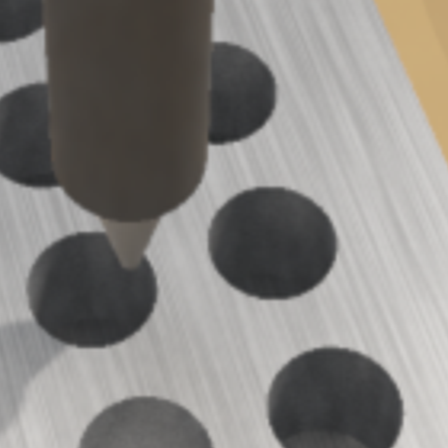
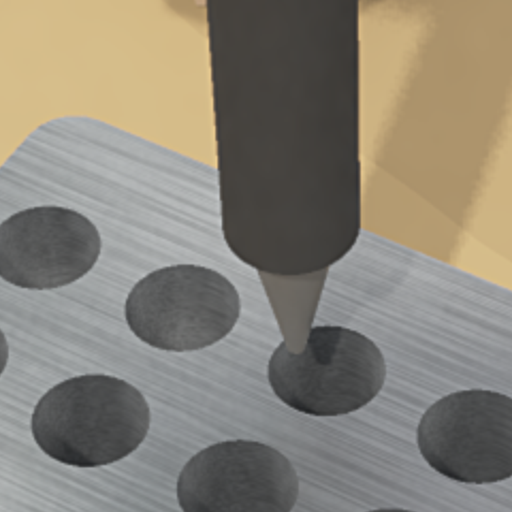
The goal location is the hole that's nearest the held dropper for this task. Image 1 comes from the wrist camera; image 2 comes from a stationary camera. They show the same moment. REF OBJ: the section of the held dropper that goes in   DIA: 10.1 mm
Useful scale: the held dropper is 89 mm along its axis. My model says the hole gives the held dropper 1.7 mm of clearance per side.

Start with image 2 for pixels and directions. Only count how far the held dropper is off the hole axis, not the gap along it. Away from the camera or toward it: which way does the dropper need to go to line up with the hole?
away
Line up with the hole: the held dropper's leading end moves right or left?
Right
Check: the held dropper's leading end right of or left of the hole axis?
Left
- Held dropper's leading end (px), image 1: [130, 260]
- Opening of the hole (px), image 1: [91, 288]
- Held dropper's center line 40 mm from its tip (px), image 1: [128, 25]
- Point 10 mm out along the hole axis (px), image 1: [90, 238]
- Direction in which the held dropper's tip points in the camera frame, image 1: [0.02, 0.63, 0.78]
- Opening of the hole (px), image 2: [326, 370]
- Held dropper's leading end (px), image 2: [296, 346]
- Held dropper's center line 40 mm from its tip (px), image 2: [285, 79]
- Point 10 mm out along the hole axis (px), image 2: [325, 311]
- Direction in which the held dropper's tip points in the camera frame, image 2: [0.04, 0.58, 0.82]
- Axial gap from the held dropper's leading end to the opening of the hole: 7 mm
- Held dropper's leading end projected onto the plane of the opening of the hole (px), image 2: [297, 386]
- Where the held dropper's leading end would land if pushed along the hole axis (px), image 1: [130, 294]
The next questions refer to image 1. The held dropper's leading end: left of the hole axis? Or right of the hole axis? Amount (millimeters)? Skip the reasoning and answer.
Right, 4 mm
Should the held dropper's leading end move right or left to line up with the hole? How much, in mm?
Left, 4 mm
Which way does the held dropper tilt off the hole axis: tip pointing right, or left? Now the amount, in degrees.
0°
